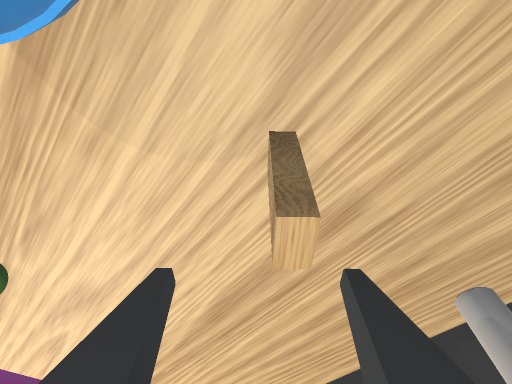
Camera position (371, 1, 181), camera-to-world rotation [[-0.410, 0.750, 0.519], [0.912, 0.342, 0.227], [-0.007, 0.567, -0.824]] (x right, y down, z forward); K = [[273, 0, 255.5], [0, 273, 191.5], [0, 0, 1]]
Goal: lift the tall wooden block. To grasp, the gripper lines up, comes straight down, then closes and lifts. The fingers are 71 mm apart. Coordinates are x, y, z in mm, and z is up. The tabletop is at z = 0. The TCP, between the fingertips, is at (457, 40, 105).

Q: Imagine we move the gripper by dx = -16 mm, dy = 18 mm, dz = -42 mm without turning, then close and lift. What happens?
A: It's held firmly, and lifts cleanly.
